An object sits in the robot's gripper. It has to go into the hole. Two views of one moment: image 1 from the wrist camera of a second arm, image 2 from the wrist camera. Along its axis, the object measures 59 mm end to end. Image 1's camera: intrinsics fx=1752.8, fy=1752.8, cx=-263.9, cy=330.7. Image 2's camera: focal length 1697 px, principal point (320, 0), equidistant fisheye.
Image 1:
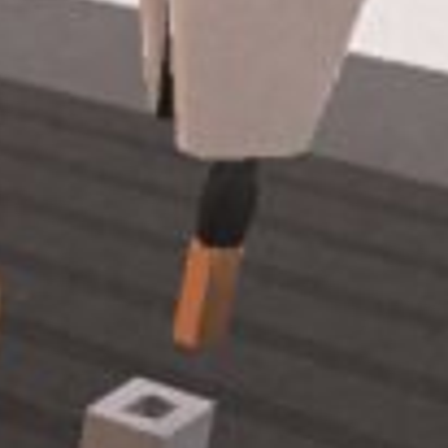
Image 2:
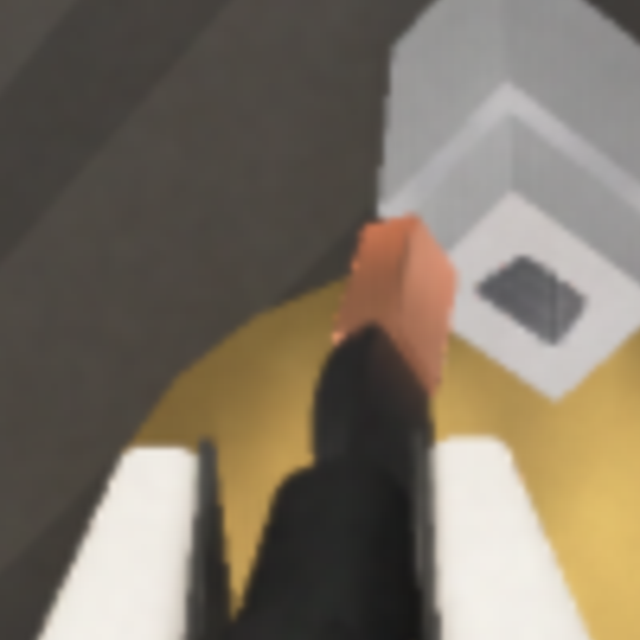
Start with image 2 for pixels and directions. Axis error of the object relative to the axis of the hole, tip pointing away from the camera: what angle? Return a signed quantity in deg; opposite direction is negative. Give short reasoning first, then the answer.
Tip at (414, 256)
30 mm back along its center line: (358, 495)
If it were straight, that would be at (398, 522)
The difference has a component of 24.5 px nearer to the camera
At about 12.52 px/mm, that's 24.5 / 12.52 = 2.0 mm
Its back end leans asin(2.0 / 30) = 4° that way, so its tip points further from the camera
Final answer: 4
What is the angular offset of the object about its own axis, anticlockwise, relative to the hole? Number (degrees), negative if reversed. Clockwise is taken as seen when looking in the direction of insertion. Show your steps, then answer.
Across its tip, its midline runs from (388, 268) to (439, 243)
Matched to the hole, that would run from (394, 275) to (433, 236)
So it's rolled about 18° clockwise
Final answer: -18
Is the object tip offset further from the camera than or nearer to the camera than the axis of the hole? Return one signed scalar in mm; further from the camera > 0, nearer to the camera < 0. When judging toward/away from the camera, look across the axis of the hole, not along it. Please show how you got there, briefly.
Image 2: tip at (414, 256), hole at (535, 300)
Image 1: tip at (198, 341), hole at (151, 406)
Let g be the gap along the axis, d the offset away from image 2's camera, and s the offset to the right in image 2
s ≈ -9.4 mm
In image 2 it looks -3.9 mm out along the axis: 0.56 g + 0.83 d + 0.05 s = -3.9
In image 1 it looks 11.1 mm out along the axis: 0.91 g - 0.13 d - 0.39 s = 11.1
Solving: g = 6.9 mm, d = -8.8 mm
Final answer: -8.8
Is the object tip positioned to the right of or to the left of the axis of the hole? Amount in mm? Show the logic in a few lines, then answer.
Tip at (414, 256), hole at (535, 300)
Gap along the axis ≈ 6.9 mm
Pushed straight in, it lands at (416, 208)
Its miss has a component of 118.4 px to the left
Scale that way ≈ 12.6 px/mm
Offset = 118.4 / 12.6 = 9.4 mm
Final answer: 9.4 mm left
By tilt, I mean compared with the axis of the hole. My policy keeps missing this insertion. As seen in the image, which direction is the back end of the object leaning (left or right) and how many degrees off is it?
Left, 4 degrees
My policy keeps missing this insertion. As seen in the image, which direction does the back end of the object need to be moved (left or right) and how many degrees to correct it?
Right, 4 degrees
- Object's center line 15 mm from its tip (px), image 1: (218, 248)
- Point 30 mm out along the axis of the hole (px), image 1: (182, 218)
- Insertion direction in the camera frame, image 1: [-0.05, 0.92, 0.40]
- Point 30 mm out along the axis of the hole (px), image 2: (548, 551)
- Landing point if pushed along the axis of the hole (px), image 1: (191, 381)
